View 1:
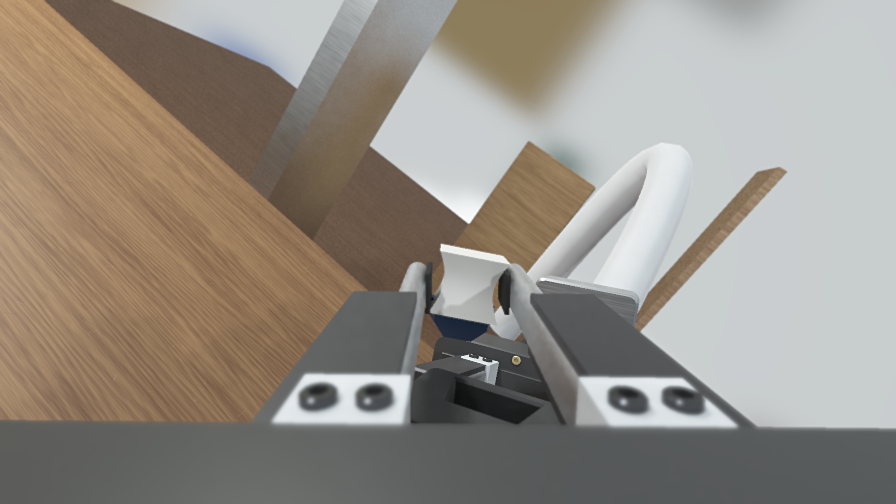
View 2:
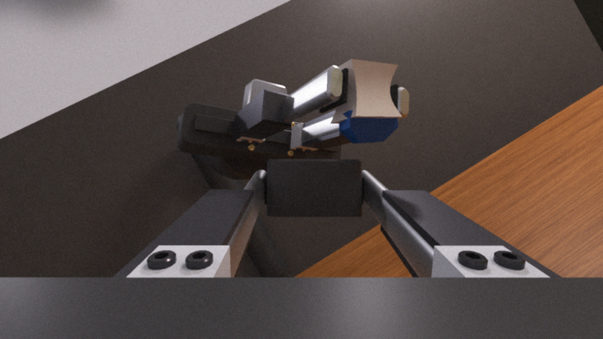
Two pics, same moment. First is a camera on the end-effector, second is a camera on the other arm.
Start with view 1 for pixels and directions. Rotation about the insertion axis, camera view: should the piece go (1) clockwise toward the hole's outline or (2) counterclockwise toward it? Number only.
1
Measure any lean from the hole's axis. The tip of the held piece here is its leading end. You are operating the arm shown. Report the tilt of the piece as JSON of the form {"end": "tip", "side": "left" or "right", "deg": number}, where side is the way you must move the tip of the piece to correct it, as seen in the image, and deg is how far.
{"end": "tip", "side": "right", "deg": 5.4}
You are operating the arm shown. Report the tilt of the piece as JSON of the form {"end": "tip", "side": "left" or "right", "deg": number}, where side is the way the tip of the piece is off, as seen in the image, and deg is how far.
{"end": "tip", "side": "left", "deg": 5.4}
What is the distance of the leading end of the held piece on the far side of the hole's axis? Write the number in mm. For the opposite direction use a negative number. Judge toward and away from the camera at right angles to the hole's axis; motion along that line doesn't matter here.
34
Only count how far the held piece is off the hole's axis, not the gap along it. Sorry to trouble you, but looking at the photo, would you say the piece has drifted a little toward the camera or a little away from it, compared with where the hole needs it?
away
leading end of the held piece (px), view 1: (456, 336)
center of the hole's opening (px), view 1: (489, 400)
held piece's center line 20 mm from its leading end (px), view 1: (466, 287)
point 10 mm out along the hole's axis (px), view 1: (492, 370)
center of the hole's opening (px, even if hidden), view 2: (310, 160)
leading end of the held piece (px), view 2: (366, 142)
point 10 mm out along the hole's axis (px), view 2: (310, 142)
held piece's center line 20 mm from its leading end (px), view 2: (363, 98)
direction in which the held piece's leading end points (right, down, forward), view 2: [0.07, 1.00, -0.02]
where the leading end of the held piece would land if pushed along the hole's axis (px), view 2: (367, 156)
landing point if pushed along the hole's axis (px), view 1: (455, 351)
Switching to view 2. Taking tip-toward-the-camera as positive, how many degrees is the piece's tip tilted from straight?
-4.1 degrees
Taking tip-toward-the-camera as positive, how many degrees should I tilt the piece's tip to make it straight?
4.1 degrees
